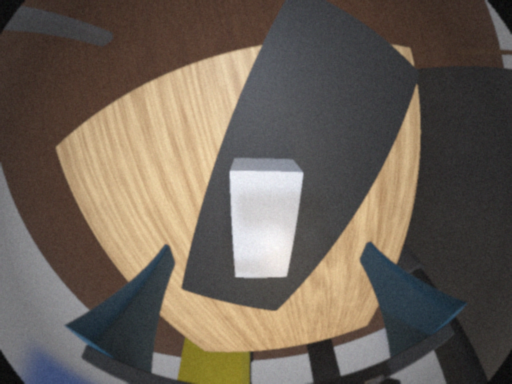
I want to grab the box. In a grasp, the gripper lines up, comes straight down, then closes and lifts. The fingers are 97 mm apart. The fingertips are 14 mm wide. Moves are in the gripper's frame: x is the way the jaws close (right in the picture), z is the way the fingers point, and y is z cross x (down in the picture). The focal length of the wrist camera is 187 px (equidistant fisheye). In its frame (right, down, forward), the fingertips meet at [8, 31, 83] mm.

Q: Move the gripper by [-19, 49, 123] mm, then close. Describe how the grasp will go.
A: A finger hits the box on the way in.
